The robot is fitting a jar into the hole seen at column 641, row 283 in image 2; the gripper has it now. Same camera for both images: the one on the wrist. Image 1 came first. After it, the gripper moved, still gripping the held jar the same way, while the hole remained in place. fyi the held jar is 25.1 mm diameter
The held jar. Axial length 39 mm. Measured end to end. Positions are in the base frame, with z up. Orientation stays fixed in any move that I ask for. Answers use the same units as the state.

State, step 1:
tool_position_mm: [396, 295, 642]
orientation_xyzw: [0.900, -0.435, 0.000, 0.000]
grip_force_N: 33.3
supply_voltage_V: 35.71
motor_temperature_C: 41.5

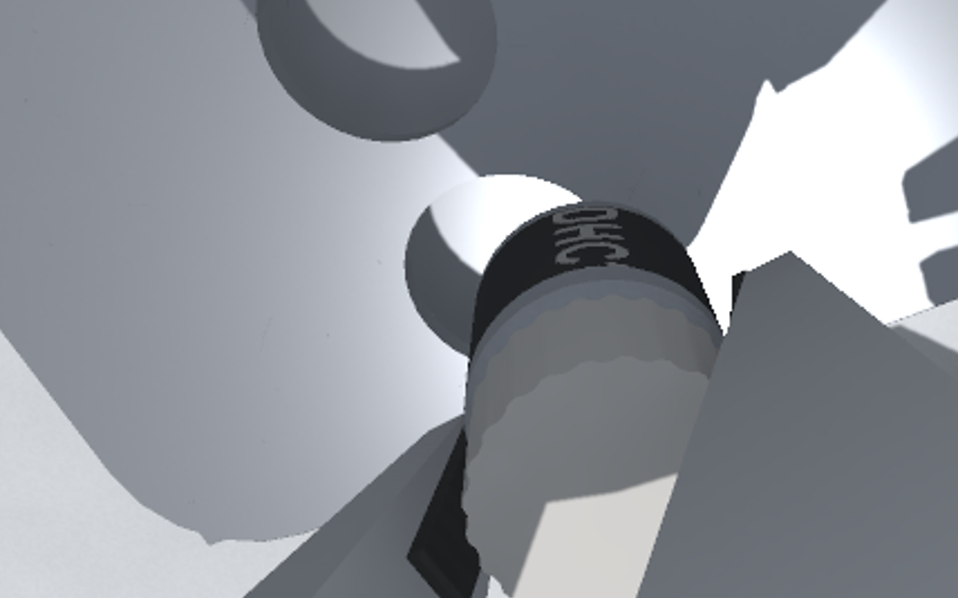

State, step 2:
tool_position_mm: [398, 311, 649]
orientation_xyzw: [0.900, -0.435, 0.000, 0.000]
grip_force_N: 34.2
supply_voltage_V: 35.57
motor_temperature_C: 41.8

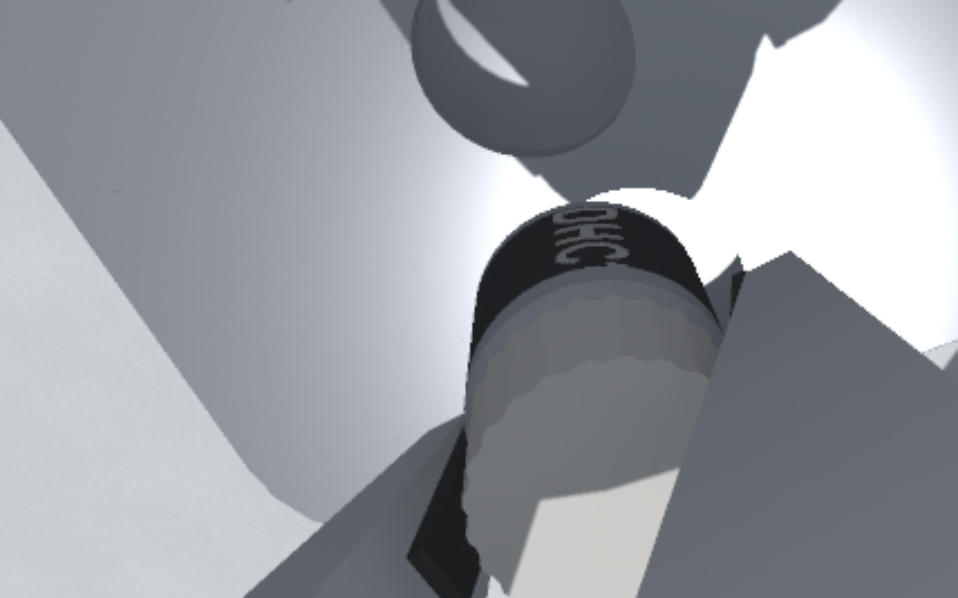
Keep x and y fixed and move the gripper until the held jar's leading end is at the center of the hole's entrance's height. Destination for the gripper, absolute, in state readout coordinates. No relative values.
[398, 311, 628]
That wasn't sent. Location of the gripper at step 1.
[396, 295, 642]
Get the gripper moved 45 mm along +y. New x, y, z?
[398, 356, 649]
